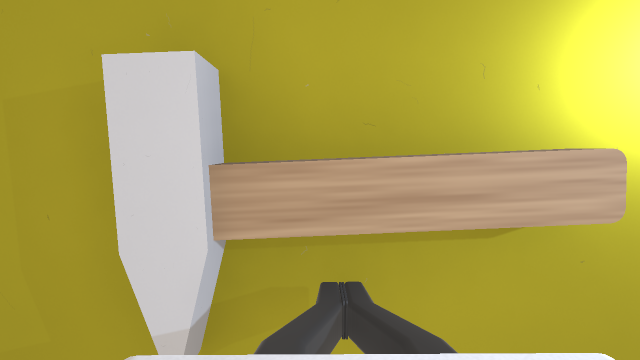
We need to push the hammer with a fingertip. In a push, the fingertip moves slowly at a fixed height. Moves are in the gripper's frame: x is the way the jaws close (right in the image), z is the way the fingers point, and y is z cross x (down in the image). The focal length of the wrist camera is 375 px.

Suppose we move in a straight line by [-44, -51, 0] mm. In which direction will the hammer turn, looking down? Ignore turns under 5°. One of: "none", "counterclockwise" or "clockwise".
counterclockwise

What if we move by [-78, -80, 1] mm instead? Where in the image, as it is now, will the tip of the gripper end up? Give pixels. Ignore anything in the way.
[132, 89]

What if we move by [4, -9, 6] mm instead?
[350, 269]
